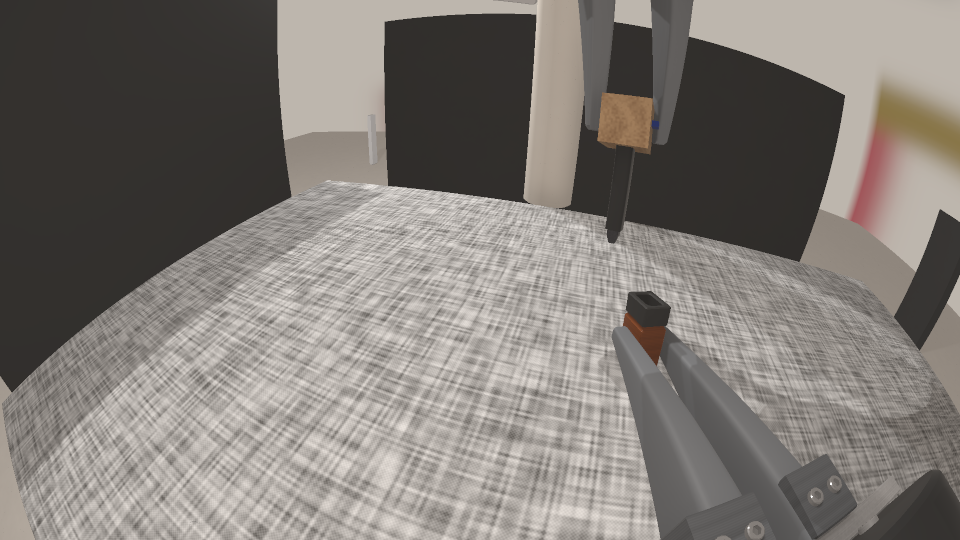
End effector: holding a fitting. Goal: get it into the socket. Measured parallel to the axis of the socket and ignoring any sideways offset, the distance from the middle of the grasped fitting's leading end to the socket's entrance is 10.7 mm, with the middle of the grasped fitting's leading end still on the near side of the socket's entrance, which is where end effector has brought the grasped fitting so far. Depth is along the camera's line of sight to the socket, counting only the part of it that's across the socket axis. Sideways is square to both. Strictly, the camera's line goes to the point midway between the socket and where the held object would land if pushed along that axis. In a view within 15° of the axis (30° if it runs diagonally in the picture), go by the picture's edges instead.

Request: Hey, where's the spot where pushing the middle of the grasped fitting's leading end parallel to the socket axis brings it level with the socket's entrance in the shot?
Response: [609, 267]
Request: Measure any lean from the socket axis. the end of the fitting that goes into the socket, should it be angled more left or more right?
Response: right
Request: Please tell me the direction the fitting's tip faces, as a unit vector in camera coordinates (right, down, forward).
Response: [-0.09, 0.95, 0.31]
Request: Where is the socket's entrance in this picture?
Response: [649, 298]
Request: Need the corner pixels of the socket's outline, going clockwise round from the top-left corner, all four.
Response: [635, 293], [649, 292], [664, 304], [649, 305]
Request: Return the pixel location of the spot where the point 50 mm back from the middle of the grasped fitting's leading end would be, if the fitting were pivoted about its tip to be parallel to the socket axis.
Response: [619, 115]
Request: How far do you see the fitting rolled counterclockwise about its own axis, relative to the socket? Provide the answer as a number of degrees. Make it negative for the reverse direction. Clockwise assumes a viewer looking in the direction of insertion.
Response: -32
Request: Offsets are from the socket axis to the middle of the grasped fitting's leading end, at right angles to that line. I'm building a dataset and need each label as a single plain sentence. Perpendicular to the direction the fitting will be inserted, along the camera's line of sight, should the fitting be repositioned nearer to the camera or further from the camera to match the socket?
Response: It should be repositioned nearer to the camera.
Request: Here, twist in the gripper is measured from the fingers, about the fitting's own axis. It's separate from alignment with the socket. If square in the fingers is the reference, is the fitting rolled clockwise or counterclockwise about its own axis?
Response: clockwise
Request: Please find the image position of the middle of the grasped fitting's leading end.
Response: [611, 242]
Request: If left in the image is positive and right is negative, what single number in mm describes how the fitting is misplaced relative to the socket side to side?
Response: +16.5 mm
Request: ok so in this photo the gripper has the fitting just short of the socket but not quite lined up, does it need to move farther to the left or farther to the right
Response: farther to the right
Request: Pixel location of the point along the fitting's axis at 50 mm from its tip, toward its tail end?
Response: [629, 117]
